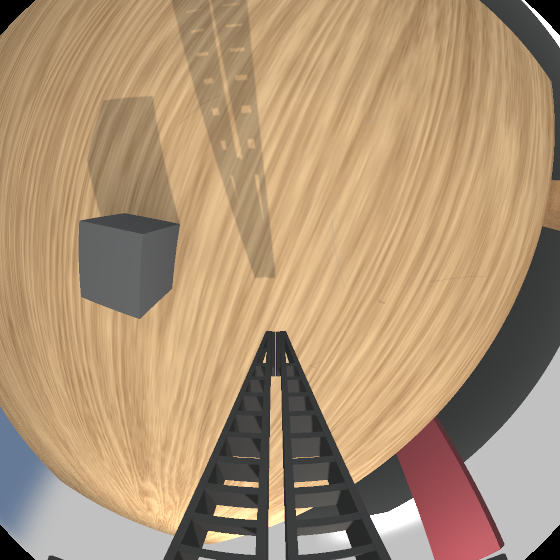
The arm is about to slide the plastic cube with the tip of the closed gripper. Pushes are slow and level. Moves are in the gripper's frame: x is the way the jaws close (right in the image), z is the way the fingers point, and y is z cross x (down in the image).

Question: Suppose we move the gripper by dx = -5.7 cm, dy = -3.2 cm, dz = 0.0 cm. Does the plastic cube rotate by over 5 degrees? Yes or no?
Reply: No

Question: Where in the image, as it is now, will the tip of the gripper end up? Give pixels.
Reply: (149, 268)

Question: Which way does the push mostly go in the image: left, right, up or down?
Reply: left
